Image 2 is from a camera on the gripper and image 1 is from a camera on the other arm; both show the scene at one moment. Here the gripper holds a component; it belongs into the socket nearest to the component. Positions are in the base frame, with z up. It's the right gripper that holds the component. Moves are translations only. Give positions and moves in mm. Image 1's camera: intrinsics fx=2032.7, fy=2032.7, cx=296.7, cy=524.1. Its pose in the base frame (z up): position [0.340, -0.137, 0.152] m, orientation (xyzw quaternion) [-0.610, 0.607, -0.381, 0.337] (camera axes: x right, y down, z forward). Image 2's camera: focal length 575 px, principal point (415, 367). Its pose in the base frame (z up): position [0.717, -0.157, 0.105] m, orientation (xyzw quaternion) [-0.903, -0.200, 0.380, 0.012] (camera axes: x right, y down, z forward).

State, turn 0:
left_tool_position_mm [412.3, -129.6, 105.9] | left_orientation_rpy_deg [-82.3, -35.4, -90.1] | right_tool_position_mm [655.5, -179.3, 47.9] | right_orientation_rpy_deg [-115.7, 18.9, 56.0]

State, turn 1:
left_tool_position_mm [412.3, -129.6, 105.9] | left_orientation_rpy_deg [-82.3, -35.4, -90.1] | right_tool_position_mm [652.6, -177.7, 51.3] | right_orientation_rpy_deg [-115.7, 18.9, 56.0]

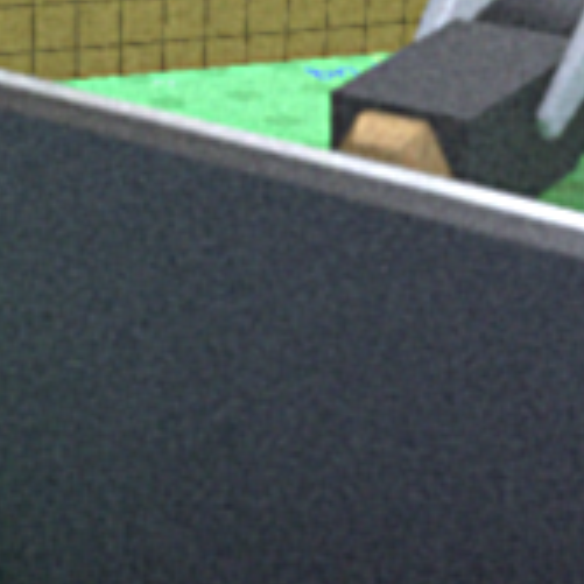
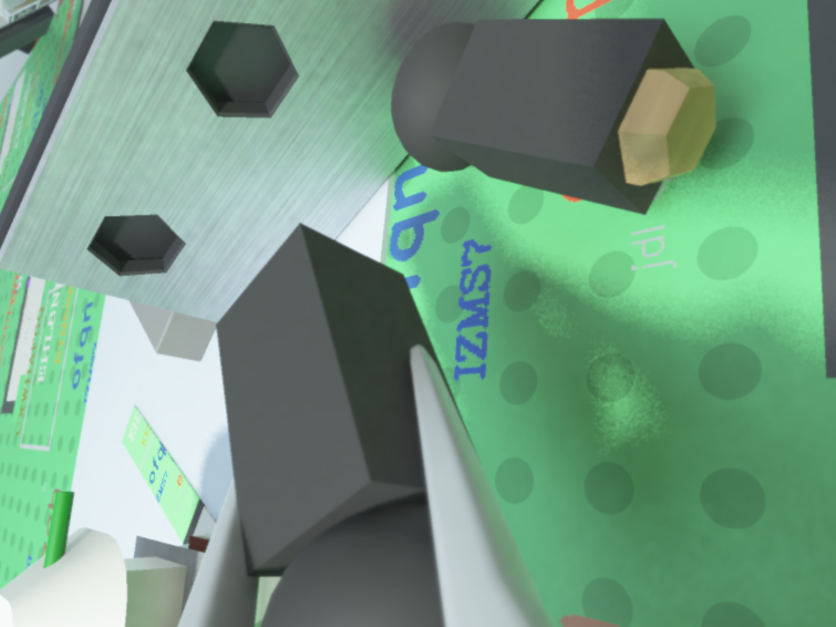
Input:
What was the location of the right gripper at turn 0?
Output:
[655.5, -179.3, 47.9]
